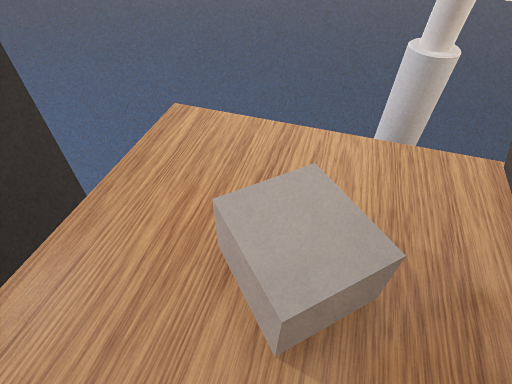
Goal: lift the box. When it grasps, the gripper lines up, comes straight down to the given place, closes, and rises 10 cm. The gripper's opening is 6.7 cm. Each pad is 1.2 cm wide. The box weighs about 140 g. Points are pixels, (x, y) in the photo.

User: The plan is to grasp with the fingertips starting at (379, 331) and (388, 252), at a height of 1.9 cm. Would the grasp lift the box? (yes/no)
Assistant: no
